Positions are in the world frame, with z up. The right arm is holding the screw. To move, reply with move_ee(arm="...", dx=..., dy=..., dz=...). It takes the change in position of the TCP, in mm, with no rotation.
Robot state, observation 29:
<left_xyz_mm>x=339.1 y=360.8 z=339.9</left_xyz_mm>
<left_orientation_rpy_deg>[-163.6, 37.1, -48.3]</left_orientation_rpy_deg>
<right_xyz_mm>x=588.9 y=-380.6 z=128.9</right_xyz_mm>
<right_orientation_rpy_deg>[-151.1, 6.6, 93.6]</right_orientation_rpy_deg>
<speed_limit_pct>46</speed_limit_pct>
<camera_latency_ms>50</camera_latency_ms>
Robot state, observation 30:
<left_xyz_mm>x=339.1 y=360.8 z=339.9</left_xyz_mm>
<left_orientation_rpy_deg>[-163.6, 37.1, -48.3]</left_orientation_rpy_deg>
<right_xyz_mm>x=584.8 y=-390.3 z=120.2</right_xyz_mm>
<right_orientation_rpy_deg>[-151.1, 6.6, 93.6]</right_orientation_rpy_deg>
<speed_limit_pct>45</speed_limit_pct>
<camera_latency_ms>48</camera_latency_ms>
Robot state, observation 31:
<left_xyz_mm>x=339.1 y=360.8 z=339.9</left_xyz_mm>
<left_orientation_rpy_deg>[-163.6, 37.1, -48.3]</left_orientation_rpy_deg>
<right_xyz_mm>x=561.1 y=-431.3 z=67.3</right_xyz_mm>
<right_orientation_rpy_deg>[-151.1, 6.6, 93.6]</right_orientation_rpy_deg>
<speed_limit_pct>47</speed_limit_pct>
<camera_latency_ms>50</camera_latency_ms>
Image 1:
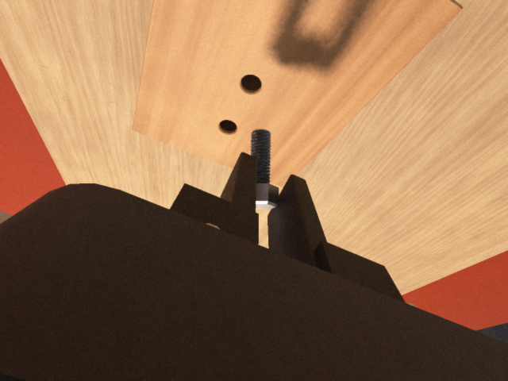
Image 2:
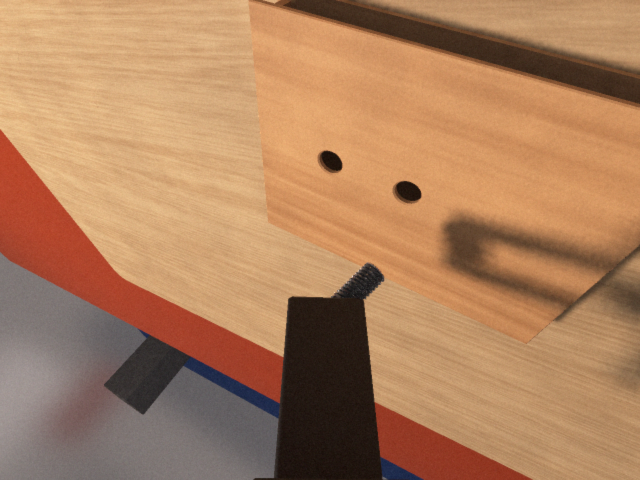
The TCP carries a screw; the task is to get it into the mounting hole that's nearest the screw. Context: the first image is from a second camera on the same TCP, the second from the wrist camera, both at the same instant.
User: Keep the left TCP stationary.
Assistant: move_ee(arm="left", dx=0.0, dy=0.0, dz=0.0)
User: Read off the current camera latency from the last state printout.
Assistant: 50 ms
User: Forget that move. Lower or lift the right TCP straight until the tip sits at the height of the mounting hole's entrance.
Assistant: move_ee(arm="right", dx=0.0, dy=0.0, dz=-29.6)
